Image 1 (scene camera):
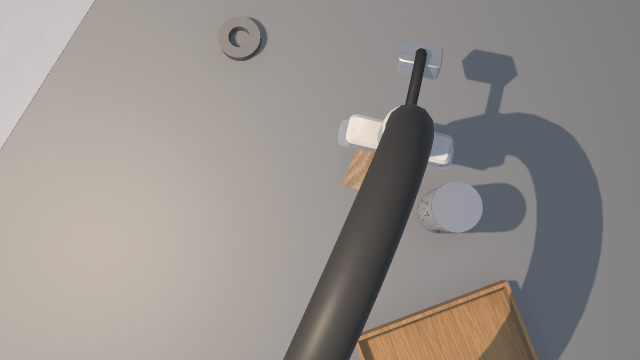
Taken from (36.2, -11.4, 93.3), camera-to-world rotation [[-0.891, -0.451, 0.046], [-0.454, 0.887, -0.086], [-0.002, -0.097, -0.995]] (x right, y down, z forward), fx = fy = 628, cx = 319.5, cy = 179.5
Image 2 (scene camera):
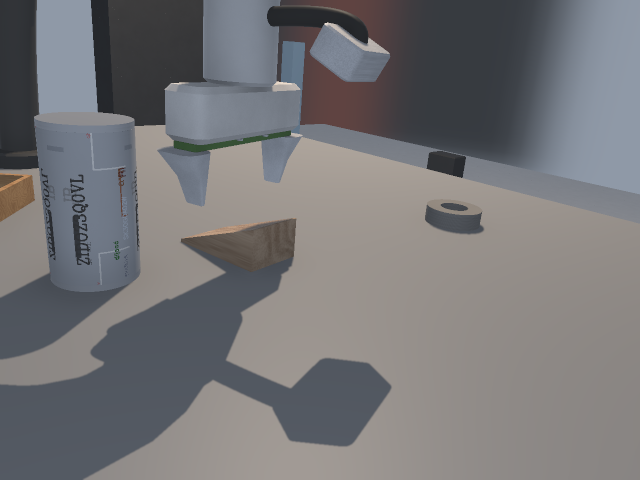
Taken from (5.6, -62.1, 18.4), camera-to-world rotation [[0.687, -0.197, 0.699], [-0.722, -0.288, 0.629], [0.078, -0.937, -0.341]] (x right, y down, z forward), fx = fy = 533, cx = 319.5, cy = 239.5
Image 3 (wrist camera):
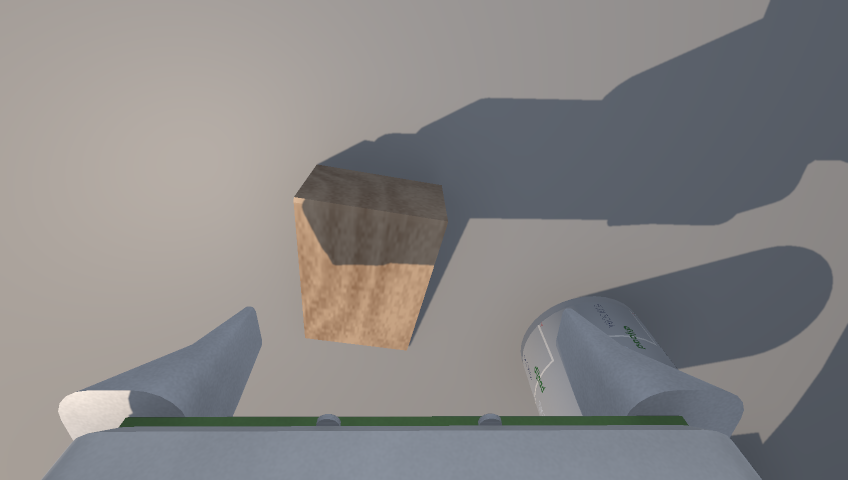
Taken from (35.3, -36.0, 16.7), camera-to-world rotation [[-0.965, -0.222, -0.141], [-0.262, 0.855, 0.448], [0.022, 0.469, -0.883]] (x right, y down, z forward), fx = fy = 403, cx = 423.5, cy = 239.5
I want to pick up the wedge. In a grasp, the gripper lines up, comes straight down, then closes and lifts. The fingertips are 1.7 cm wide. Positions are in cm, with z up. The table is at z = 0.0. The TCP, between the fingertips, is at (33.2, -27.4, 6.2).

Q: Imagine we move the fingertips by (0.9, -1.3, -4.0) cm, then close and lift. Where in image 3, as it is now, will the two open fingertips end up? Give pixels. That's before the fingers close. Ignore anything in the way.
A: (272, 230) and (520, 233)

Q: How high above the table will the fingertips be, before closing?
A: 2.2 cm

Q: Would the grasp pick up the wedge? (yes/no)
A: yes
